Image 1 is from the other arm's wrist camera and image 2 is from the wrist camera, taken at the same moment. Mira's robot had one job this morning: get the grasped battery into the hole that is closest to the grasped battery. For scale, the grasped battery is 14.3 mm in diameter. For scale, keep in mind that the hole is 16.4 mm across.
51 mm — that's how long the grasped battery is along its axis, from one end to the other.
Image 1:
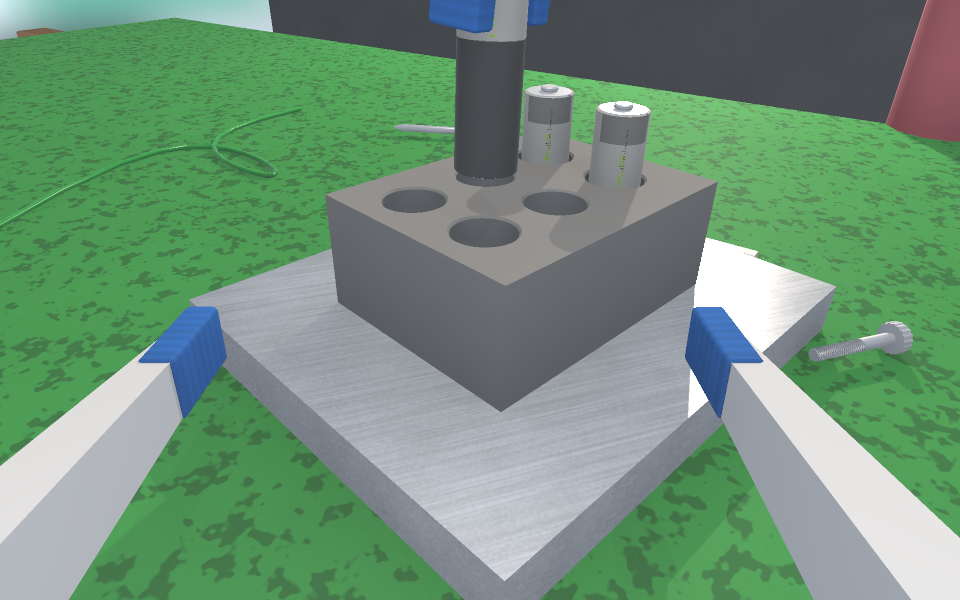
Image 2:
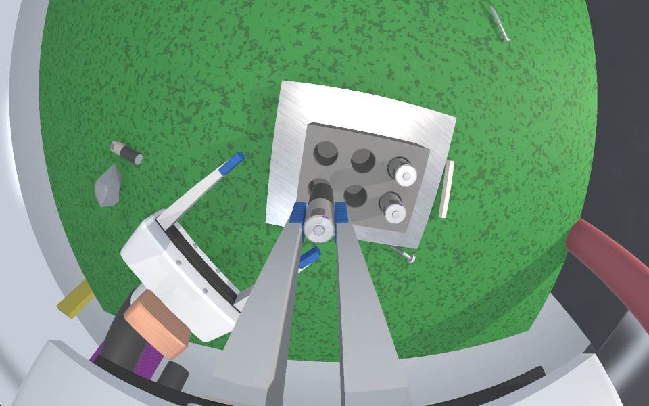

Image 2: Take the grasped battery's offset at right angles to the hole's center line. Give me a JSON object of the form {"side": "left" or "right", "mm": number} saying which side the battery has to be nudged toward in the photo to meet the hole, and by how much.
{"side": "left", "mm": 2.5}
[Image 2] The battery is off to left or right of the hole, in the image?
Right
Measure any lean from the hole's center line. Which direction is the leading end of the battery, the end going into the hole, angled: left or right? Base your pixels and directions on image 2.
left
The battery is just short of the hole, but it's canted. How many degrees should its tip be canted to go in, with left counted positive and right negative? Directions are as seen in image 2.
-3°
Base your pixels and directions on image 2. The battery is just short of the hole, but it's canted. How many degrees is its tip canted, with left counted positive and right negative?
+3°
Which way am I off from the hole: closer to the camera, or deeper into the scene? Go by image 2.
Closer to the camera.
